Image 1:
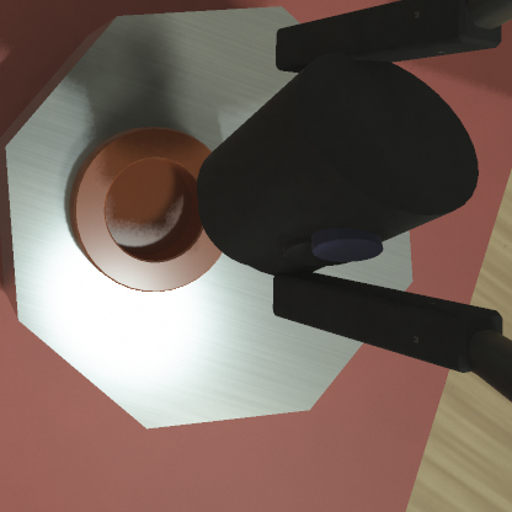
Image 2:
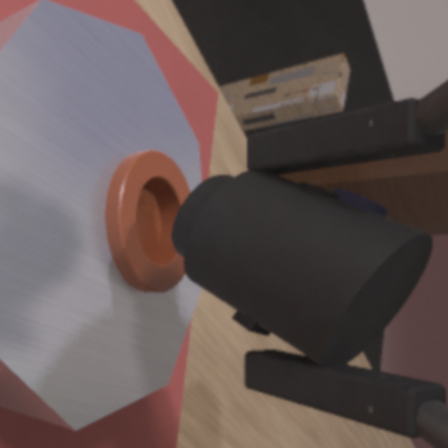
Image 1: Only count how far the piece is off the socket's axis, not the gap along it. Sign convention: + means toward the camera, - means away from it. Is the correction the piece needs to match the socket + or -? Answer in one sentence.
The correction is +.
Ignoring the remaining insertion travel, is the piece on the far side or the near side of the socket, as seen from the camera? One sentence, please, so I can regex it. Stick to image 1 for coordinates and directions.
It is on the far side.
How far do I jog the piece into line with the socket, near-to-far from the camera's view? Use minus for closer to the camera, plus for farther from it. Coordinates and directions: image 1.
-9.8 mm
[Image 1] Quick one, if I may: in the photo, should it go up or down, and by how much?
Down, 3.0 mm
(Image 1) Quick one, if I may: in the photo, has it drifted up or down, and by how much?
Up, 3.0 mm
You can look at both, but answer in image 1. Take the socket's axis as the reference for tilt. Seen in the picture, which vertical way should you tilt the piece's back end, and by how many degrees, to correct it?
Down, 30°
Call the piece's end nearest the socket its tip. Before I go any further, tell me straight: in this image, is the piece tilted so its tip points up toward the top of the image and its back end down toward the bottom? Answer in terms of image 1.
No
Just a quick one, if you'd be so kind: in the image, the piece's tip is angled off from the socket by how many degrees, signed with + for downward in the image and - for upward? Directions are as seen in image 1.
+30°
